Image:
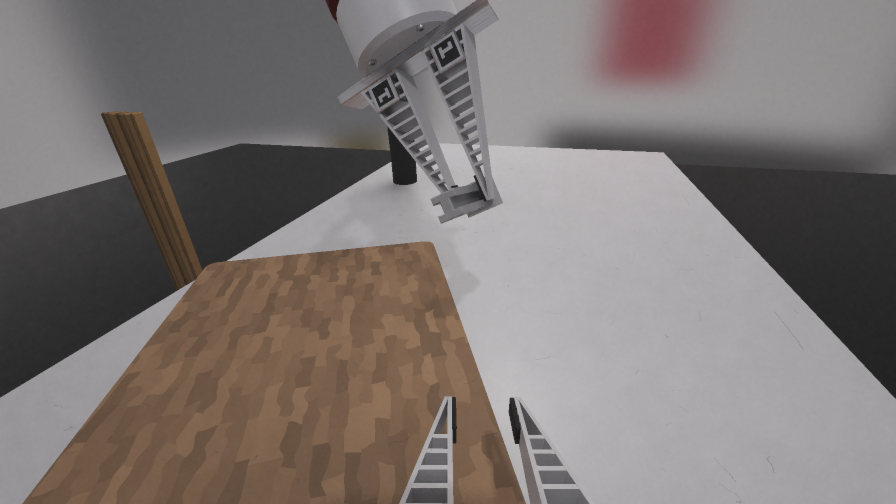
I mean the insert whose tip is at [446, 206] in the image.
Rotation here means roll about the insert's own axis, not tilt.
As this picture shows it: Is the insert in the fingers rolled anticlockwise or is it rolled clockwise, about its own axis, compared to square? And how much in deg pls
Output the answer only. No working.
0 degrees
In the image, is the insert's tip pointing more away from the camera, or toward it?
toward
